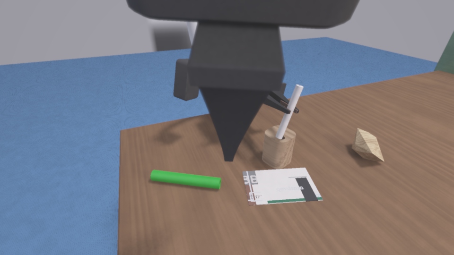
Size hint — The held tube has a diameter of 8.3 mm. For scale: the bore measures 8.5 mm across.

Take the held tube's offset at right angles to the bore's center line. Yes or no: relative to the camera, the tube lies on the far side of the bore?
No

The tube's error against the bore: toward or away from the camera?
Toward

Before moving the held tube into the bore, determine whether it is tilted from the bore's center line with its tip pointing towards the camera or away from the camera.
Towards

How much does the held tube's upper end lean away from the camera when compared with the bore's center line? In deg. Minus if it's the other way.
11.1

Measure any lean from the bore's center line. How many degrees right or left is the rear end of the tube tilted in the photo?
12.5° right.

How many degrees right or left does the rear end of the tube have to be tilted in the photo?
12.5° left.

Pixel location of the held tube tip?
(278, 137)

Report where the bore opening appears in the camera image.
(281, 137)

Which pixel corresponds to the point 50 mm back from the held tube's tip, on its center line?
(293, 100)

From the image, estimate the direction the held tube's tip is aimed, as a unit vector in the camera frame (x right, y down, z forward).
[-0.26, 0.88, 0.40]

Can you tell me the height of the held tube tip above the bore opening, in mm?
5.4 mm

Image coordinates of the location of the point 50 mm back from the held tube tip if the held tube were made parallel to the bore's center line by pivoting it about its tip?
(284, 100)

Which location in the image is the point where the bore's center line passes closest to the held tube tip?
(282, 134)

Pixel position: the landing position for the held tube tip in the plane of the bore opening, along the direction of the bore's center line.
(278, 140)
